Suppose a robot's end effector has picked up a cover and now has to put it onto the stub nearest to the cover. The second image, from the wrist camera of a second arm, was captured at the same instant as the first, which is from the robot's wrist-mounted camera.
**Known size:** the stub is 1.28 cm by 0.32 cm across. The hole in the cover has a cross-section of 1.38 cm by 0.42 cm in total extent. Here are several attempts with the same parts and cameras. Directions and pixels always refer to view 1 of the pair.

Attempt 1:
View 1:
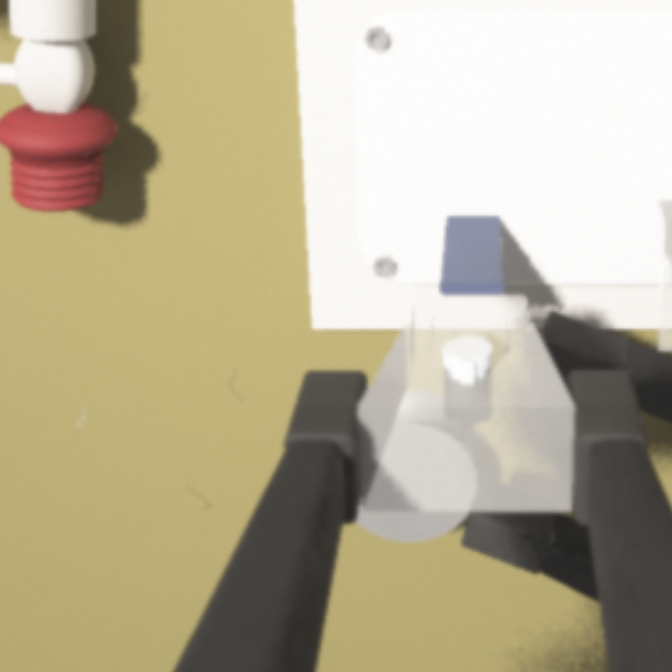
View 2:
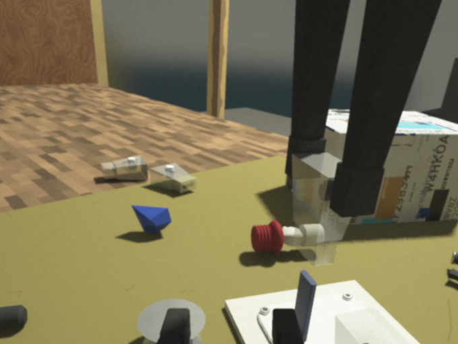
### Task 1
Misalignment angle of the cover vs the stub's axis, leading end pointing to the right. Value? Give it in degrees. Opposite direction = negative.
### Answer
0

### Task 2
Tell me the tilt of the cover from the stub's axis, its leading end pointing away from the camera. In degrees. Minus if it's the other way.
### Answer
0

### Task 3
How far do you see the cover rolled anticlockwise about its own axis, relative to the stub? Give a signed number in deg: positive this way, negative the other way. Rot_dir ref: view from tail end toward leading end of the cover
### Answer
0

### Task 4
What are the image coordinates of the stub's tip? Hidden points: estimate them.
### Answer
(471, 289)

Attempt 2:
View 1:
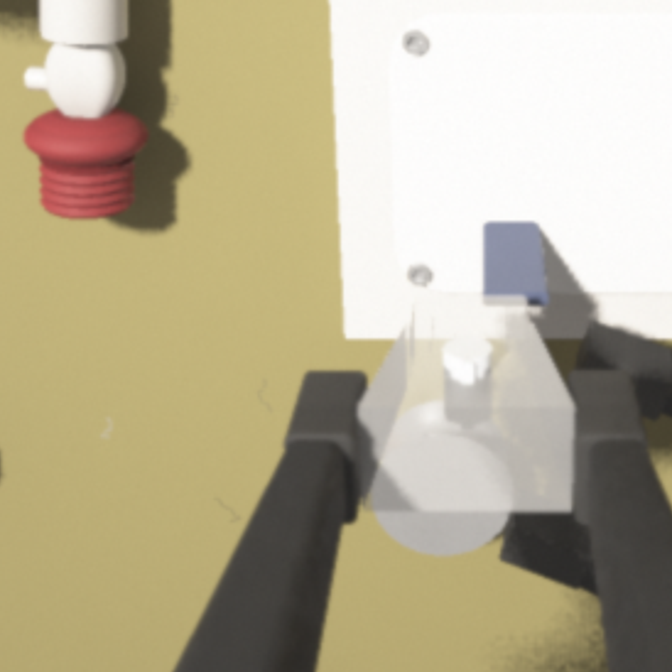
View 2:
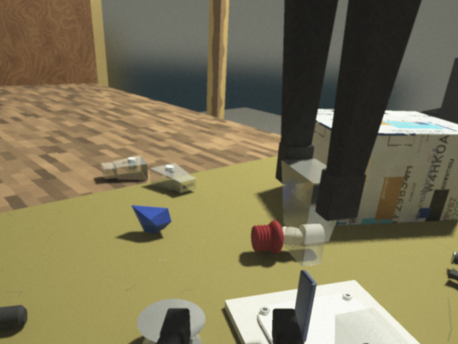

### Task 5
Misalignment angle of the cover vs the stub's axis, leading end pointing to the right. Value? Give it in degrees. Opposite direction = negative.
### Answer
0

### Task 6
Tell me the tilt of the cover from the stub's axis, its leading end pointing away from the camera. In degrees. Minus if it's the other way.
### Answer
0

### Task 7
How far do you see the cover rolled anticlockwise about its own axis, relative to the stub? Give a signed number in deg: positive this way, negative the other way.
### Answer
0

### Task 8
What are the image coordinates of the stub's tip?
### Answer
(515, 299)

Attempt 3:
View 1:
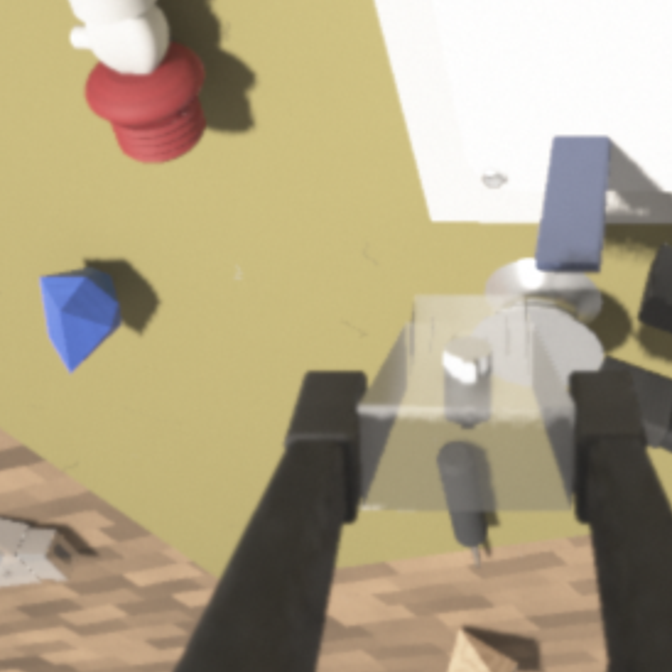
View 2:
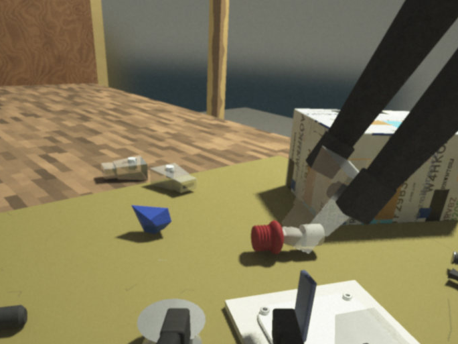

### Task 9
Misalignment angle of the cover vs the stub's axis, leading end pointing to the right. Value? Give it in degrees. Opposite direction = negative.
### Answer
-6

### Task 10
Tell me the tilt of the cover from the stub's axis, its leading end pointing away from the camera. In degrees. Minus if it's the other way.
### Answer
27

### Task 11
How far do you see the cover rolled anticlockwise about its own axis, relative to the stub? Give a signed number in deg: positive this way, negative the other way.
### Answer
-6

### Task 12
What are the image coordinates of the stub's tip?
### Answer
(567, 267)
